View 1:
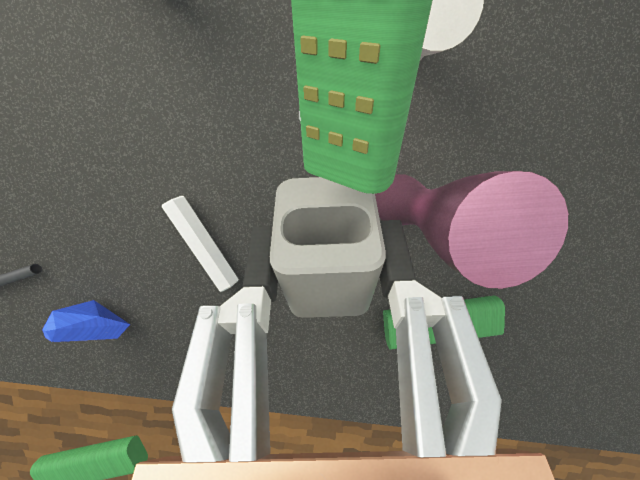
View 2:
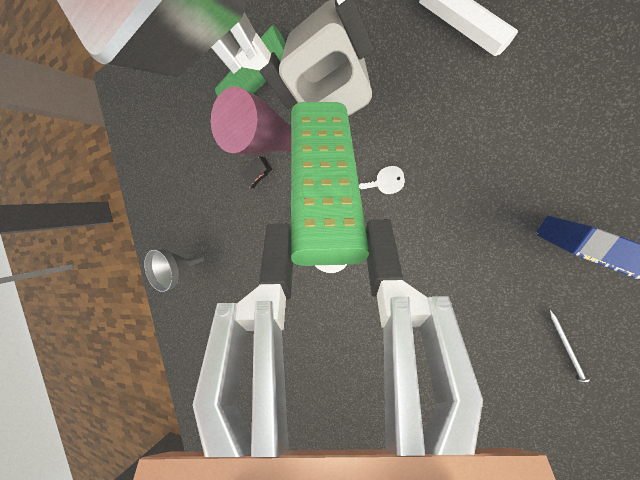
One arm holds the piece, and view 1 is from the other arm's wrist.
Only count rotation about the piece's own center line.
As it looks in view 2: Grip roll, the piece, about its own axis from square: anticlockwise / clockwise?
clockwise

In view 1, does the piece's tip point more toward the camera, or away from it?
away

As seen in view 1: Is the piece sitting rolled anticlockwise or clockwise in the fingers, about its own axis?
clockwise
